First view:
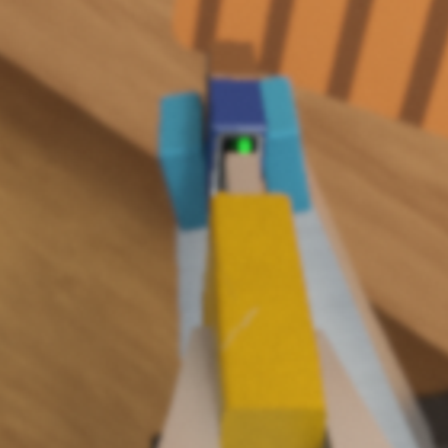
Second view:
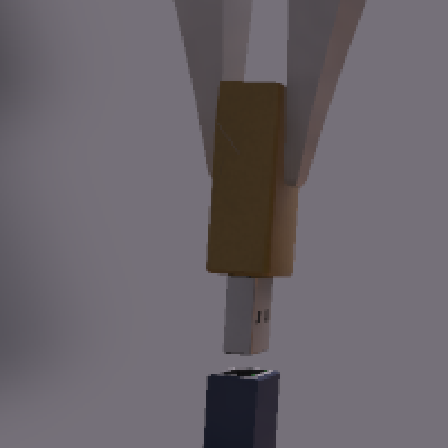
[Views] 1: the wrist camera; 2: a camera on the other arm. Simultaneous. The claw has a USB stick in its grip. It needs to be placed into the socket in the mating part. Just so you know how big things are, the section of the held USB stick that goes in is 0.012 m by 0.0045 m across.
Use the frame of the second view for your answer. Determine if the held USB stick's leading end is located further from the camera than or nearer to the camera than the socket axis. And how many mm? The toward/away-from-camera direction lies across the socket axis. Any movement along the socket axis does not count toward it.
0.0 mm
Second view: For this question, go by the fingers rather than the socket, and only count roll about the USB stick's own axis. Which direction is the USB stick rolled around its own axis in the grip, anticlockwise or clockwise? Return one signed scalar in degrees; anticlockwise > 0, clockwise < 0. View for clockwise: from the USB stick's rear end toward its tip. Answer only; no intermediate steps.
0
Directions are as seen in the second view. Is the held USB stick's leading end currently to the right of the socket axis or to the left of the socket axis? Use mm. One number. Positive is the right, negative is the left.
0.0
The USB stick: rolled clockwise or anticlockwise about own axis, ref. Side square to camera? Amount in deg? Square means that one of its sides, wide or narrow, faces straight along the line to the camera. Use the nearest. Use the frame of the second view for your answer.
clockwise, 14°
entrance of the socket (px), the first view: (236, 172)
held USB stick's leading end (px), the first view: (238, 187)
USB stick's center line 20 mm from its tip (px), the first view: (249, 300)
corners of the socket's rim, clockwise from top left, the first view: (222, 135), (258, 136), (250, 207), (215, 207)
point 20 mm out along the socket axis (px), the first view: (247, 278)
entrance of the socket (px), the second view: (245, 372)
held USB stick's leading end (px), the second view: (246, 351)
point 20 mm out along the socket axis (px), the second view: (253, 244)
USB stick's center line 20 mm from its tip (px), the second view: (254, 223)
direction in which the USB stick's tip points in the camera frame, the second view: [-0.06, 1.00, 0.06]
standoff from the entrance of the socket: 3.2 mm
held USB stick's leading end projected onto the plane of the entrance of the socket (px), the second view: (245, 372)
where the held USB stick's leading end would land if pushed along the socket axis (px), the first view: (236, 172)
